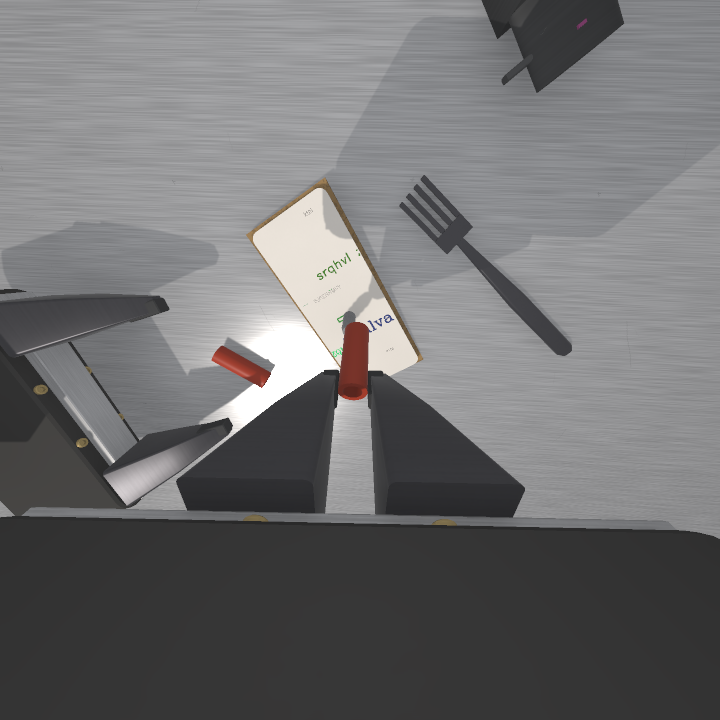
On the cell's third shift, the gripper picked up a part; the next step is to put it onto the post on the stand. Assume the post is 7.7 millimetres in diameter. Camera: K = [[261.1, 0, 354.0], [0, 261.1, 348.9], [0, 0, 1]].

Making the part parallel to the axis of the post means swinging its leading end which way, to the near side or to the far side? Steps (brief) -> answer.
If it were straight, the part would be seen about 21° from end-on
It's seen about 42° from end-on
Its back end leans 42 - 21 = 21° to the far side, so its leading end points to the near side
=> far side

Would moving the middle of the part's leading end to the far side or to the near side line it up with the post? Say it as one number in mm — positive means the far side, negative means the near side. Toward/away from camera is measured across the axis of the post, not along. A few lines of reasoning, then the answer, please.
Leading end at [356, 330], post at [348, 331]
Gap along the axis ≈ 5.2 mm
Pushed straight on, it lands at [356, 327]
Its miss has a component of 5.0 px to the near side
Scale that way ≈ 1.78 px/mm
Offset = 5.0 / 1.78 = 2.8 mm
=> 2.8

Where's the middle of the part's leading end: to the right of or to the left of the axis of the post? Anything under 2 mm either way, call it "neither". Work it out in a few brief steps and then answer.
Leading end at [356, 330], post at [348, 331]
Gap along the axis ≈ 5.2 mm
Pushed straight on, it lands at [356, 327]
Its miss has a component of 8.4 px right
Scale that way ≈ 1.9 px/mm
Offset = 8.4 / 1.9 = 4.4 mm
=> right

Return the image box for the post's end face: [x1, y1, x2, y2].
[342, 326, 353, 336]

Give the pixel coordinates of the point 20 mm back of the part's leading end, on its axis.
[354, 360]

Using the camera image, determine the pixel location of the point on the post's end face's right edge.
[354, 331]

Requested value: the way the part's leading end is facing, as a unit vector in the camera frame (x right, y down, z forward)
[0.05, -0.72, 0.69]
